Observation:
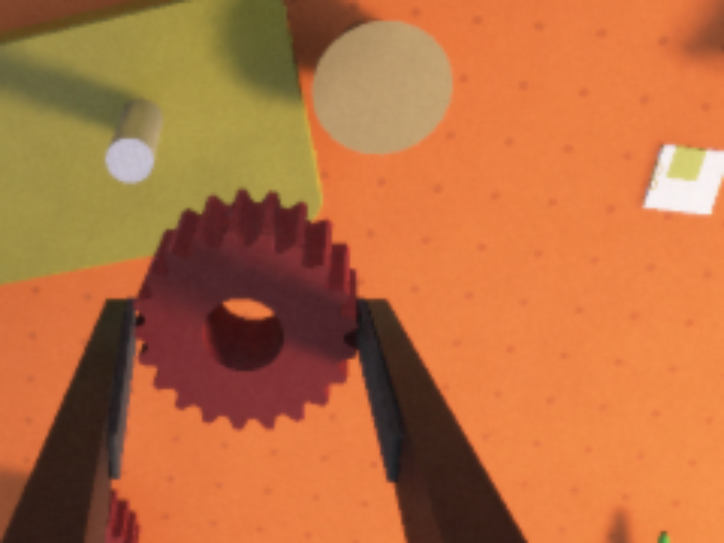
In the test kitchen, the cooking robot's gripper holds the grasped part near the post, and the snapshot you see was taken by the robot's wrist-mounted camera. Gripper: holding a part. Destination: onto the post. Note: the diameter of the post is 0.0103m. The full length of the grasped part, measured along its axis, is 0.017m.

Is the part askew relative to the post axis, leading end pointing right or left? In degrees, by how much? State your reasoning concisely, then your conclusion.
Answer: Leading end at (252, 285)
10 mm back along its center line: (247, 313)
If it were straight, that would be at (252, 314)
The difference has a component of 5.6 px left
At about 6.3 px/mm, that's 5.6 / 6.3 = 0.9 mm
Its rear end leans asin(0.9 / 10) = 5° that way, so its leading end points right
Answer: Right, 5°
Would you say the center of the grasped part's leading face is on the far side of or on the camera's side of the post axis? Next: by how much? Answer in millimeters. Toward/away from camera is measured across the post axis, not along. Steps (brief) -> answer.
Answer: Leading end at (252, 285), post at (129, 160)
Gap along the axis ≈ 57.1 mm
Pushed straight on, it lands at (252, 163)
Its miss has a component of 14.2 px towards the camera
Scale that way ≈ 4.36 px/mm
Offset = 14.2 / 4.36 = 3.3 mm
Answer: Camera's side, 3.3 mm
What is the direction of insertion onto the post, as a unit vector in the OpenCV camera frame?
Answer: [0.09, -0.44, 0.89]
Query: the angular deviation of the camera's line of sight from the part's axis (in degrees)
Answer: 27°
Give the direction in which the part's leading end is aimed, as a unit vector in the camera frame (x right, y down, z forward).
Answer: [0.17, -0.43, 0.89]
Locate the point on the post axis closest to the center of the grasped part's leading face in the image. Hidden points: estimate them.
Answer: (95, 280)
